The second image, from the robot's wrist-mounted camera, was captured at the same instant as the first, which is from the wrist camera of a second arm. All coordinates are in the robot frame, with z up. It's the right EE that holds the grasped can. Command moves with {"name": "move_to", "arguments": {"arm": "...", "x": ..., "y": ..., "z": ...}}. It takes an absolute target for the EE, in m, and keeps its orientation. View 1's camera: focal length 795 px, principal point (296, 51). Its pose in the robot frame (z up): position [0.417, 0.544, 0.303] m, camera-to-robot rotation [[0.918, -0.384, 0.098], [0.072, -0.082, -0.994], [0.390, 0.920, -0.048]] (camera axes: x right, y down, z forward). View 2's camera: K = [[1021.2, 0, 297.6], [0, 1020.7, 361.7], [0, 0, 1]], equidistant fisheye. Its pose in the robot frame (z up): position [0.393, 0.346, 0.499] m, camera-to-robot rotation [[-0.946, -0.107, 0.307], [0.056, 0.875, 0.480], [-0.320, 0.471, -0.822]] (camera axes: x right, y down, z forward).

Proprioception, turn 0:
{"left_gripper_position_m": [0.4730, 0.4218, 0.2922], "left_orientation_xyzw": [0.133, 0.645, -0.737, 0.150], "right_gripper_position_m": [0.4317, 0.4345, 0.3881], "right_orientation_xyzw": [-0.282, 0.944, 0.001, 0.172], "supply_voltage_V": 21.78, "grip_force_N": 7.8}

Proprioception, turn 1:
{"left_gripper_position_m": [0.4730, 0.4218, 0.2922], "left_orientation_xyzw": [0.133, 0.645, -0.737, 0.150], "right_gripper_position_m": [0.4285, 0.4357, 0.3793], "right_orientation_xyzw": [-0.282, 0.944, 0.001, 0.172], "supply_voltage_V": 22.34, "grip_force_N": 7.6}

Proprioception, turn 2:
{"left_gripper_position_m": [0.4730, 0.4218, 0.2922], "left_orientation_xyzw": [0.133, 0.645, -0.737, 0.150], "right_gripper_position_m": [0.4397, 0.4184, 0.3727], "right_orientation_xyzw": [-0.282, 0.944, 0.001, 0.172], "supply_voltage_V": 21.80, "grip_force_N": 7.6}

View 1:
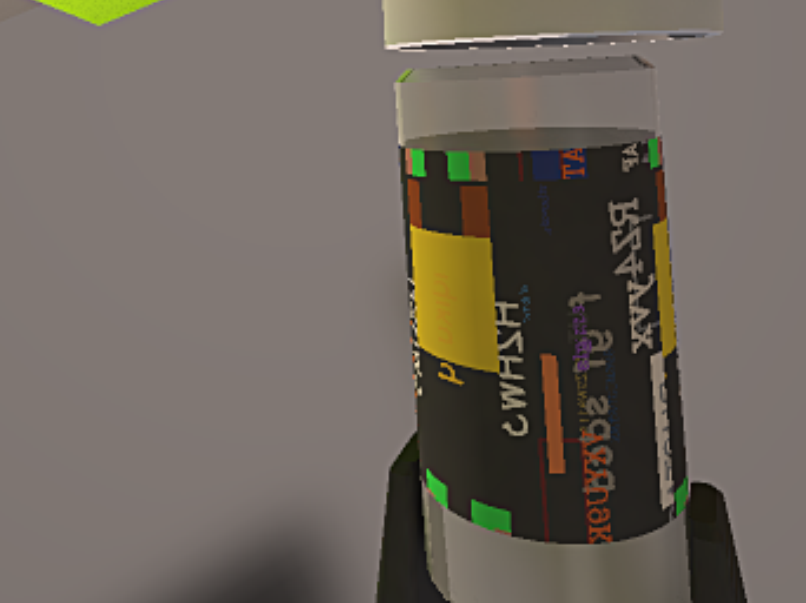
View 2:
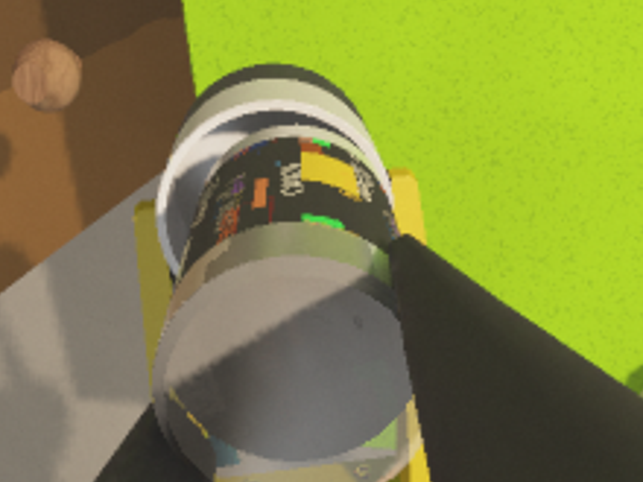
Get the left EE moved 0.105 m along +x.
{"name": "move_to", "arguments": {"arm": "left", "x": 0.5780, "y": 0.4218, "z": 0.2922}}
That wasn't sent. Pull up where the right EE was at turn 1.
[0.4285, 0.4357, 0.3793]
